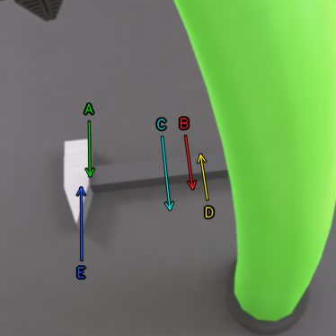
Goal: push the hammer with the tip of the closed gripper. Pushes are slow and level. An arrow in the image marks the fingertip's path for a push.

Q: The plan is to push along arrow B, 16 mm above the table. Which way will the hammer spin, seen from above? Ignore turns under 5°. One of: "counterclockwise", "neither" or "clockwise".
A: clockwise
